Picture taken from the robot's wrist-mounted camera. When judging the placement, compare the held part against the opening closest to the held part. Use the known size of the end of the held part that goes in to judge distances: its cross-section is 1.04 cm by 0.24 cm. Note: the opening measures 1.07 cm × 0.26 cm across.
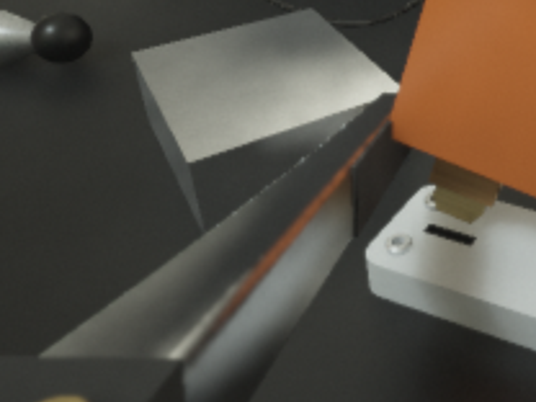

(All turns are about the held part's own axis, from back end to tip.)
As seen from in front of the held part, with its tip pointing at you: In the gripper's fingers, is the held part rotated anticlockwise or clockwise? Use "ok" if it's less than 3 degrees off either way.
anticlockwise
